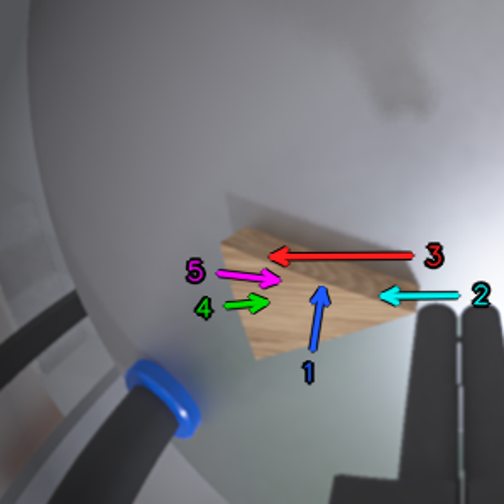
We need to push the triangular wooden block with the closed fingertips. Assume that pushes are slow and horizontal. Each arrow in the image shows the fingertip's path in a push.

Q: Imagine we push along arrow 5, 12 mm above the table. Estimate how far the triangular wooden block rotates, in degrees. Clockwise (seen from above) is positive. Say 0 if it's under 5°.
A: 10
